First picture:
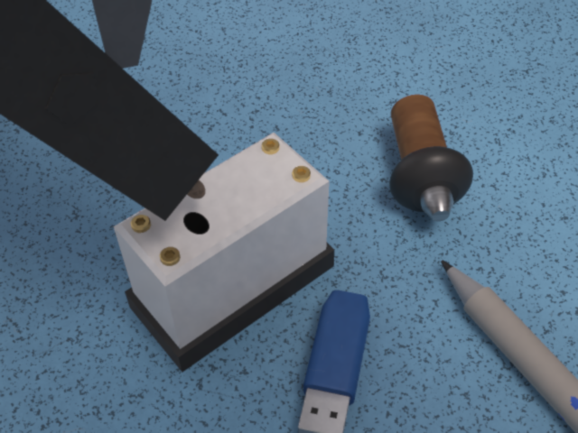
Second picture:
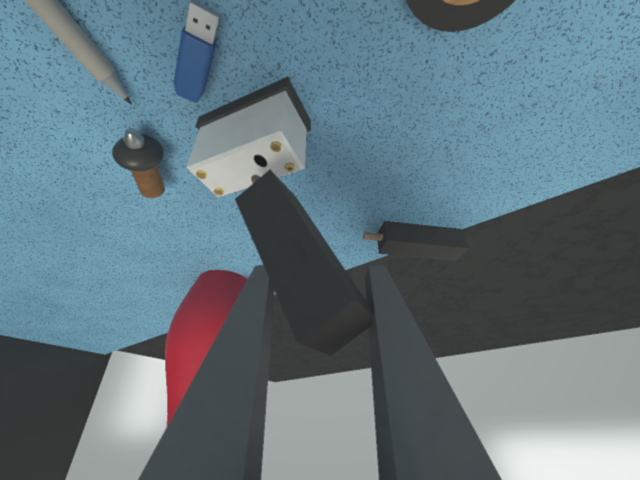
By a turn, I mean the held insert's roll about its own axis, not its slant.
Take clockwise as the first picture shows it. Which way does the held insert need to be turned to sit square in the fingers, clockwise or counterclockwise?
clockwise
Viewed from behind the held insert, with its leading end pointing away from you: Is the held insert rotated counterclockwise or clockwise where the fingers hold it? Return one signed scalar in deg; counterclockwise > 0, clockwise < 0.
30.9
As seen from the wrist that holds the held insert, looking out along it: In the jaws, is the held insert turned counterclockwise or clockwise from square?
counterclockwise
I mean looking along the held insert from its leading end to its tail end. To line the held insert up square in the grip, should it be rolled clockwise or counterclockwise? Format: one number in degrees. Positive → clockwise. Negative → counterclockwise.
-30.9
